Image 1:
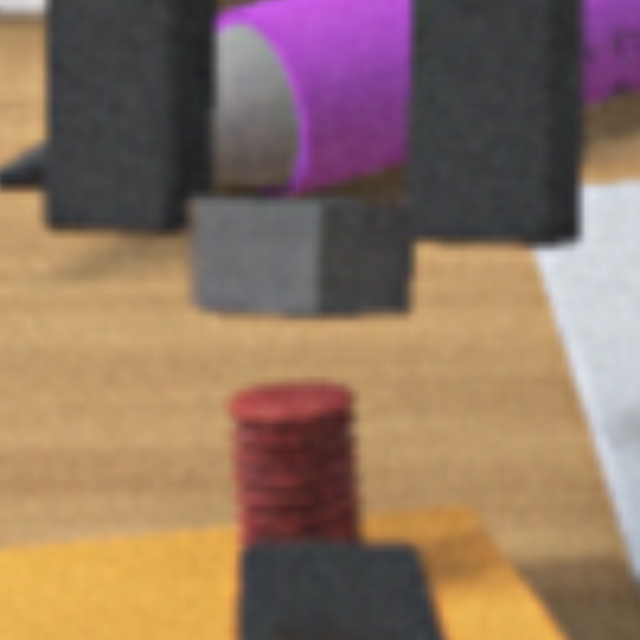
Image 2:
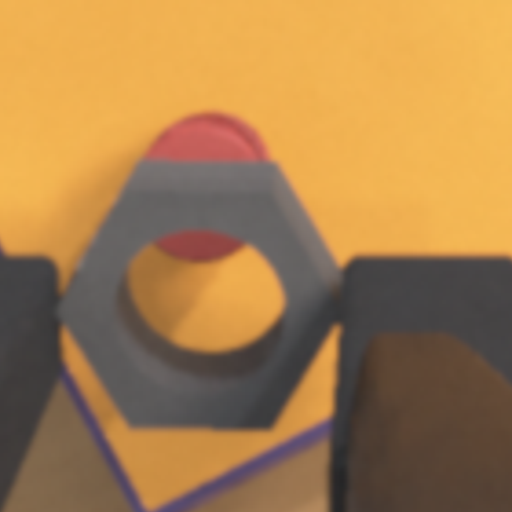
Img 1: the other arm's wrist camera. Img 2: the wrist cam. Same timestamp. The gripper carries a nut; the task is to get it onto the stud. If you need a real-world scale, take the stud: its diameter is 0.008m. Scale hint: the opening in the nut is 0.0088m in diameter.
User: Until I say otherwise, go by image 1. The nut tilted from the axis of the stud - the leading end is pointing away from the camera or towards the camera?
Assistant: Towards

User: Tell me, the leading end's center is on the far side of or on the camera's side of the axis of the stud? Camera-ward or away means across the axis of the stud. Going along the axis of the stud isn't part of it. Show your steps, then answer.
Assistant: Leading end at (298, 311), stud at (290, 395)
Gap along the axis ≈ 4.3 mm
Pushed straight on, it lands at (303, 379)
Its miss has a component of 14.1 px away from the camera
Scale that way ≈ 3.73 px/mm
Offset = 14.1 / 3.73 = 3.8 mm
=> Far side

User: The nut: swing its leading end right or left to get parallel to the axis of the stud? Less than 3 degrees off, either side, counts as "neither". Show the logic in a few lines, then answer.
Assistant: Leading end at (298, 311)
10 mm back along its center line: (301, 147)
If it were straight, that would be at (286, 149)
The difference has a component of 15.2 px right
At about 16.58 px/mm, that's 15.2 / 16.58 = 0.9 mm
Its tail end leans asin(0.9 / 10) = 5° that way, so its leading end points left
=> Right

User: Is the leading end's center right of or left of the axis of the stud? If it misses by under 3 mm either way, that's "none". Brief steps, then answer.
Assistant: Leading end at (298, 311), stud at (290, 395)
Gap along the axis ≈ 4.3 mm
Pushed straight on, it lands at (303, 379)
Its miss has a component of 13.7 px right
Scale that way ≈ 16.54 px/mm
Offset = 13.7 / 16.54 = 0.8 mm
=> none
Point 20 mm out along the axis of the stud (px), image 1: (265, 60)
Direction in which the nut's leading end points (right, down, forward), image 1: [-0.02, 0.99, 0.12]
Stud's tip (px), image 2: (200, 195)
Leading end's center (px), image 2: (209, 274)
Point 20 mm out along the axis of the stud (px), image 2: (180, 239)
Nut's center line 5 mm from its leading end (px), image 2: (202, 301)
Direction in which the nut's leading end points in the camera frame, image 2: [0.00, -0.24, 0.97]
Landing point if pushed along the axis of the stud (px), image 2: (213, 263)

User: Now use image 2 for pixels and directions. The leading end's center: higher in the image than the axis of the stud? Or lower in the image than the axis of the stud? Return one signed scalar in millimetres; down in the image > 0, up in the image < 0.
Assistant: 3.8
